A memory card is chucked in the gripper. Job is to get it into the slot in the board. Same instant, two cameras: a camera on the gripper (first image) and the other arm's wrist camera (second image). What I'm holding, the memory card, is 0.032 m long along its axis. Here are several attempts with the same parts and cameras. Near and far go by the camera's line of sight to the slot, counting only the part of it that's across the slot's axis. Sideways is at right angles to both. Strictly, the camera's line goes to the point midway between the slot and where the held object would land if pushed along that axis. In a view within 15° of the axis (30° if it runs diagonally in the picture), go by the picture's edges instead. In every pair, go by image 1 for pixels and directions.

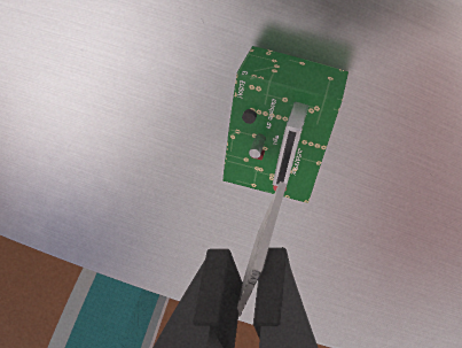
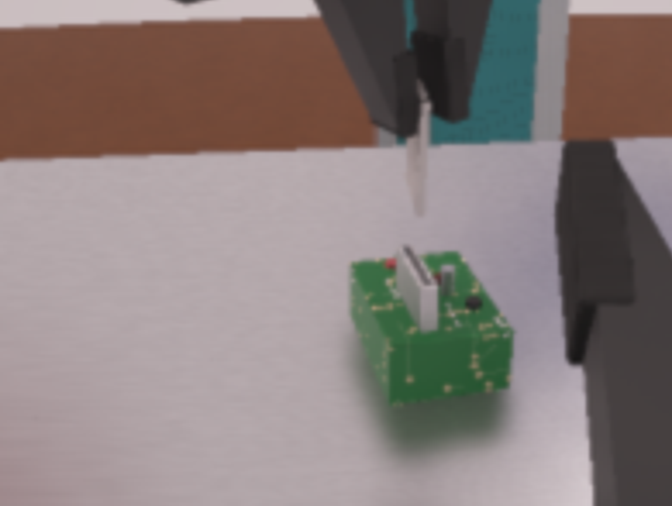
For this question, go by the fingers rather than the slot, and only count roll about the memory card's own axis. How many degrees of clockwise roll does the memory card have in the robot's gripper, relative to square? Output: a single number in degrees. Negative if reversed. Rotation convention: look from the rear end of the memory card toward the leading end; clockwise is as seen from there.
26
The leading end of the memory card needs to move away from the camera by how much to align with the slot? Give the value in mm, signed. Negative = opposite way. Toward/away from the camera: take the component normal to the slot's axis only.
-3.4
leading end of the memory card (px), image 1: [271, 208]
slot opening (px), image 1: [285, 159]
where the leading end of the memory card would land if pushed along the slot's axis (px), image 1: [284, 166]

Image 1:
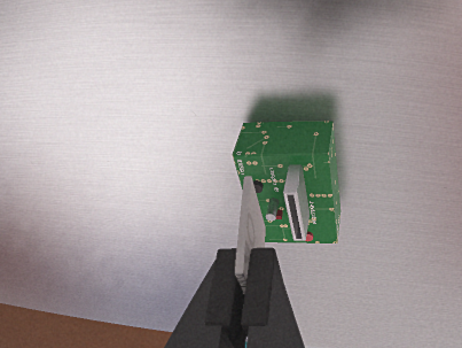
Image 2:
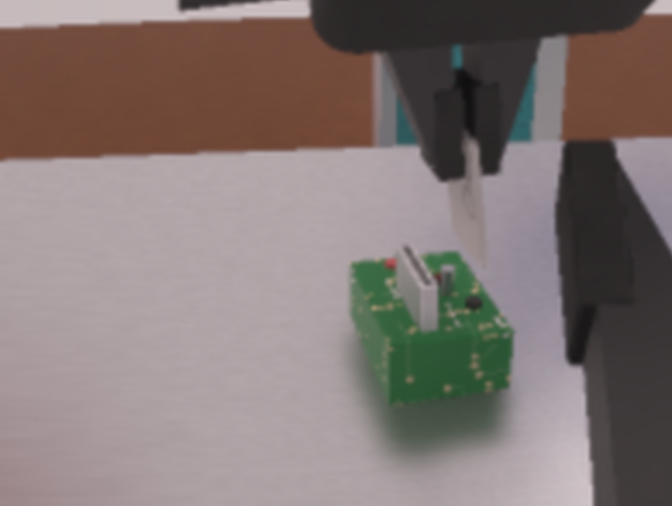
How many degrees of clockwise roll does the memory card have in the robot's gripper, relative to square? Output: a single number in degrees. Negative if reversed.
0
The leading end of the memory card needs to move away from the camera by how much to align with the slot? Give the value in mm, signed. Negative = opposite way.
23.6
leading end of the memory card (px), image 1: [255, 203]
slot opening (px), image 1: [294, 218]
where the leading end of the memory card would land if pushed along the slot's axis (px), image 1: [265, 164]

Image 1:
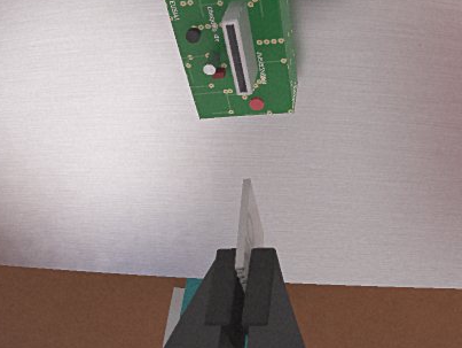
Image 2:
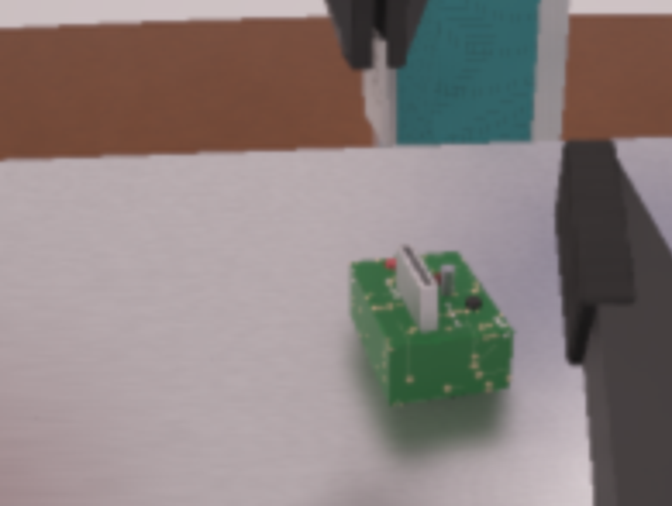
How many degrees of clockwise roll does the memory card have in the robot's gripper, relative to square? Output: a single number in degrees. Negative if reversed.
0
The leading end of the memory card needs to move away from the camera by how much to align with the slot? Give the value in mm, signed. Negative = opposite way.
-31.6
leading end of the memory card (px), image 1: [254, 207]
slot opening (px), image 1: [236, 60]
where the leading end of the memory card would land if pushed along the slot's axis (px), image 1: [264, 144]

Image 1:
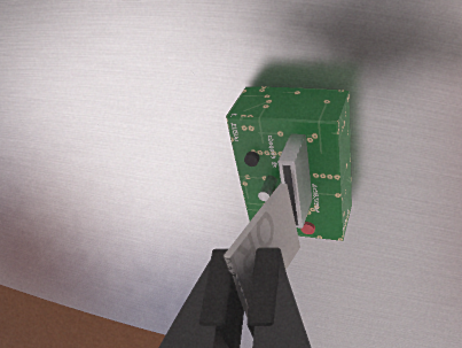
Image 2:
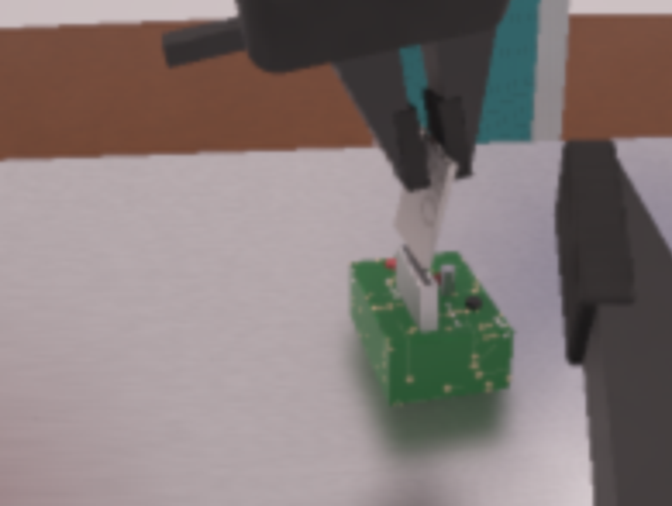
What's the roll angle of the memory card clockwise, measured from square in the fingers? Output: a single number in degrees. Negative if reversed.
-4
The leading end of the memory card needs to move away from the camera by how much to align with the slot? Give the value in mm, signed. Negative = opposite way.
-4.4
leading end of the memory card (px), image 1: [291, 216]
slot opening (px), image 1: [290, 197]
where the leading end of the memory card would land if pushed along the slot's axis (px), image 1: [293, 209]

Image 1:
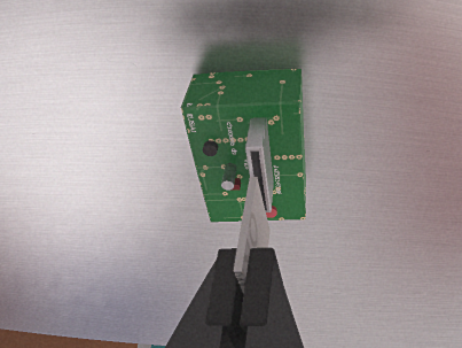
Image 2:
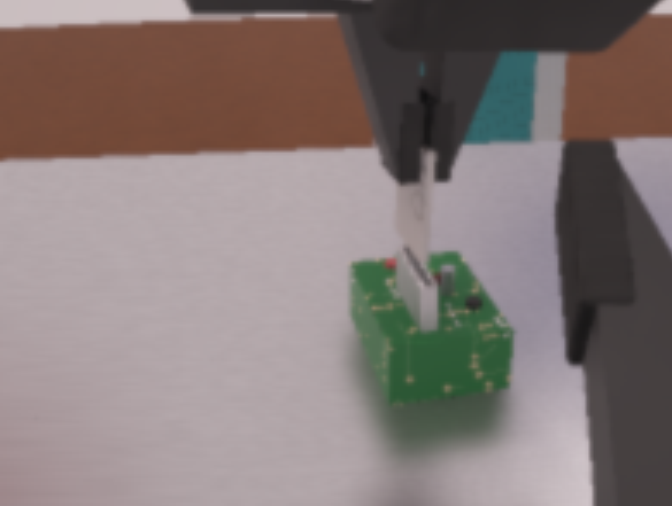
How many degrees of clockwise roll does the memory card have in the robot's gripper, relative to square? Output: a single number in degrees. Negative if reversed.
0
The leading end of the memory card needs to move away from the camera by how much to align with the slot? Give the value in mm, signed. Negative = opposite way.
-7.0
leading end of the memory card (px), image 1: [260, 204]
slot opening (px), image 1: [258, 182]
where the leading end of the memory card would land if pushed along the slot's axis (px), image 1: [261, 199]
